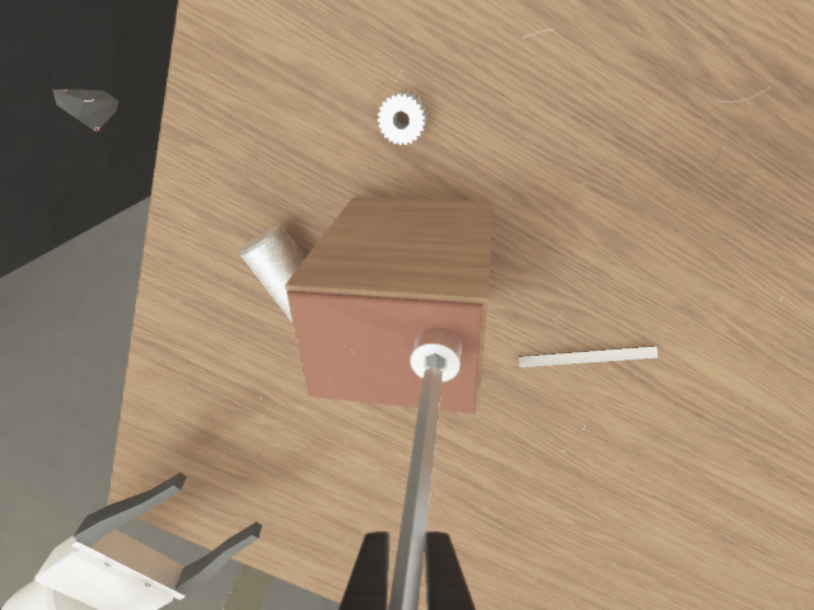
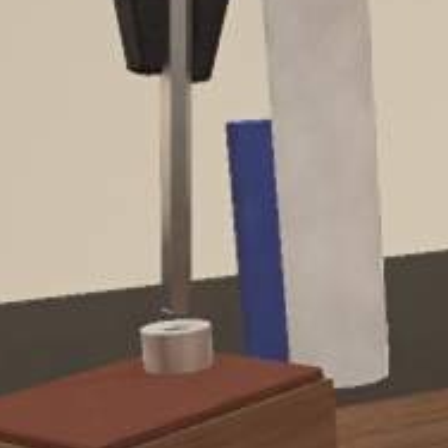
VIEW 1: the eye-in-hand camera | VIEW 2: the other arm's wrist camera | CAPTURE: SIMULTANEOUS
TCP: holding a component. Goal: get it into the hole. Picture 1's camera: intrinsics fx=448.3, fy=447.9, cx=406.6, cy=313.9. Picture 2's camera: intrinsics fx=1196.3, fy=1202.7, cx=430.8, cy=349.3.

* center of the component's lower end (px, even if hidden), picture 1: [433, 373]
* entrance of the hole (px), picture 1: [435, 363]
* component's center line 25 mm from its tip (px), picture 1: [426, 432]
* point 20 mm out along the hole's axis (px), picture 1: [427, 403]
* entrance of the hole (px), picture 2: [175, 326]
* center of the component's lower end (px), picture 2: [176, 310]
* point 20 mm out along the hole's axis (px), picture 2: [168, 250]
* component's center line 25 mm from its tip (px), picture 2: [175, 213]
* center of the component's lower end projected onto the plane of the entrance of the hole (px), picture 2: [177, 327]
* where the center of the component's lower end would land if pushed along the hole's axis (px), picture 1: [435, 365]
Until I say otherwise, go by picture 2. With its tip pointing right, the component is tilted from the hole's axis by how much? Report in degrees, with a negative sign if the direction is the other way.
-5
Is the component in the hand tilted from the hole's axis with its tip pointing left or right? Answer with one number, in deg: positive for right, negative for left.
-5
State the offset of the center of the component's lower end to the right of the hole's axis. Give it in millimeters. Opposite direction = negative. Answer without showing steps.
+0.6
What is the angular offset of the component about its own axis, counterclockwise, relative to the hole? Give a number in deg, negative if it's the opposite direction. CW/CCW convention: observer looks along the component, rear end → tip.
-2
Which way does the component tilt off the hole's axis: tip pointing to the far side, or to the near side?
far side
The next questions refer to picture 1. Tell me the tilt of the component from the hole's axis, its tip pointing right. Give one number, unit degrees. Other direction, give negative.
-2
